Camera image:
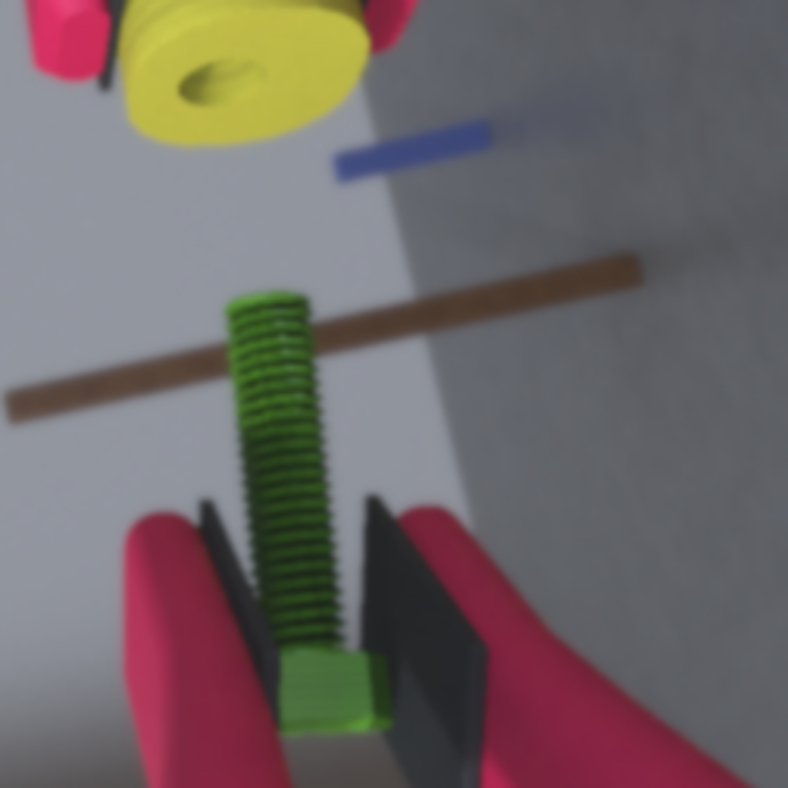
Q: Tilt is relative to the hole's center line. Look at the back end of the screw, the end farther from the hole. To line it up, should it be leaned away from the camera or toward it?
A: Toward it

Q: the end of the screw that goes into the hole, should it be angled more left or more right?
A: left

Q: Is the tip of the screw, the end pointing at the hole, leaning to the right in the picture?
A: Yes
